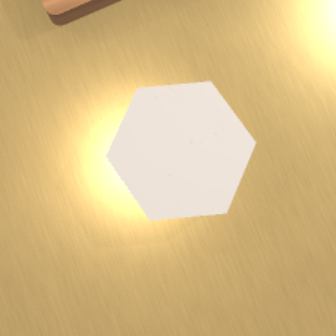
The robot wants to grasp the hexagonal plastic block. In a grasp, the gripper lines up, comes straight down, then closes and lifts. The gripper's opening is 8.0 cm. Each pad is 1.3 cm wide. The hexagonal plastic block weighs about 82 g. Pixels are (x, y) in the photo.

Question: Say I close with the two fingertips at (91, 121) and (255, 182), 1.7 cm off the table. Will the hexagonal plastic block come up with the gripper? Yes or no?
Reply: Yes
